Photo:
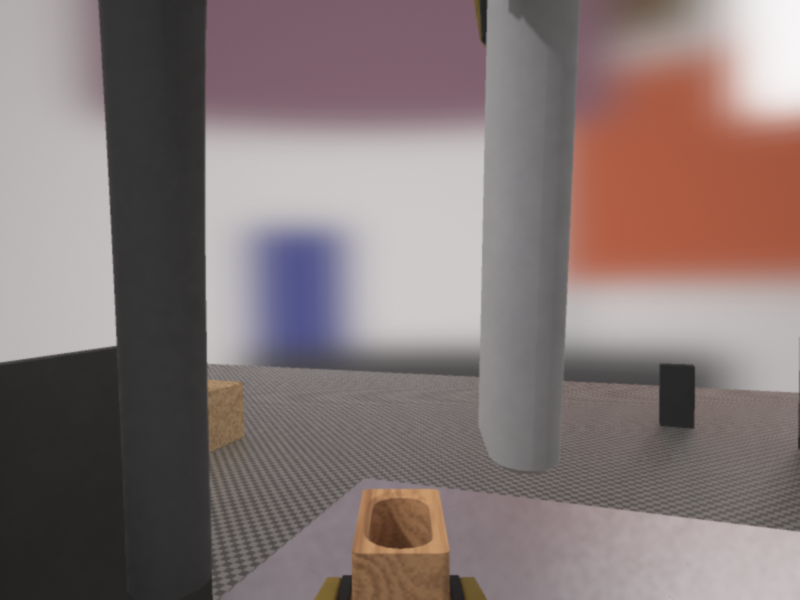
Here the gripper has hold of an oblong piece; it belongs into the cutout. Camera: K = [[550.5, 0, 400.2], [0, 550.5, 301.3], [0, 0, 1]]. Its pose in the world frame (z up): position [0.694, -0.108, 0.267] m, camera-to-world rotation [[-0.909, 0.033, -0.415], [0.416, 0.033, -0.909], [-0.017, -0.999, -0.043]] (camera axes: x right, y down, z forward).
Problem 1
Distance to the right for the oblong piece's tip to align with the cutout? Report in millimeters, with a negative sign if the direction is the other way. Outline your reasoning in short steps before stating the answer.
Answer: Tip at [515, 444], cutout at [400, 517]
Gap along the axis ≈ 16.4 mm
Pushed straight in, it lands at [514, 570]
Its miss has a component of 112.8 px to the right
Scale that way ≈ 7.01 px/mm
Offset = 112.8 / 7.01 = 16.1 mm
Final answer: -16.1

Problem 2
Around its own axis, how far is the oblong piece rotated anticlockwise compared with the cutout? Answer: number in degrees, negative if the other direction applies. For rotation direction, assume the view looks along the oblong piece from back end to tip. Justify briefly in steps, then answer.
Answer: Across its tip, its midline runs from [488, 444] to [542, 444]
Matched to the cutout, that would run from [488, 444] to [542, 444]
So it's rolled about 0°
Final answer: 0

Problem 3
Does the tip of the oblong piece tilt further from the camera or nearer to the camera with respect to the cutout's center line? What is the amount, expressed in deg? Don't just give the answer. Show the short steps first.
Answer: If it were straight, the oblong piece would be seen about 73° from end-on
It's seen about 67° from end-on
Its back end leans 73 - 67 = 6° nearer to the camera, so its tip points further from the camera
Final answer: 6° further

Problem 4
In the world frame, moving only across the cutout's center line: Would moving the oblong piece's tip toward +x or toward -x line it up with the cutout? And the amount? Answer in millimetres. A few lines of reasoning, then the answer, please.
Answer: Move to the right ≈ -16.1 mm, along [-0.87, 0.50, -0.02]
Move further from the camera ≈ 14.4 mm, along [-0.50, -0.87, 0.00]
x: -16.1 × -0.87 + 14.4 × -0.5 = 6.8 mm
Final answer: 6.8 mm +x

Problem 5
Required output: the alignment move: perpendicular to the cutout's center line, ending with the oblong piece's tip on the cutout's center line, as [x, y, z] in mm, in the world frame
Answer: [6.7, -20.5, 0.2]

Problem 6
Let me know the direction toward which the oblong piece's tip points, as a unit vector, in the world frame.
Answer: [-0.03, -0.10, -0.99]

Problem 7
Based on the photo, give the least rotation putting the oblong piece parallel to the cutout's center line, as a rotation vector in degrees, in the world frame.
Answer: [6, -3, 0]

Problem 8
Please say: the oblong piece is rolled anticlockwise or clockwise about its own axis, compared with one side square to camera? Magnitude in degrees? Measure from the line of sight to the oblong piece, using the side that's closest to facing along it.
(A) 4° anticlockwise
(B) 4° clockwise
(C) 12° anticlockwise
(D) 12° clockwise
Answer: C

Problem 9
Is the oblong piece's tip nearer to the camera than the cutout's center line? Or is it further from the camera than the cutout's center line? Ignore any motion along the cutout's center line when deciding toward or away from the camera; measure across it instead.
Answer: Nearer

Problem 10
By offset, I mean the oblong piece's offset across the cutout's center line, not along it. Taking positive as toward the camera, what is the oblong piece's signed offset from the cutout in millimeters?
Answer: +14.4 mm

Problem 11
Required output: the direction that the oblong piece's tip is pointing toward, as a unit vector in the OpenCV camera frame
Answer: [0.00, 0.99, 0.15]

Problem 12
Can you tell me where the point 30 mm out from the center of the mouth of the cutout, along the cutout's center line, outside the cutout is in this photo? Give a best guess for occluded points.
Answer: [400, 327]
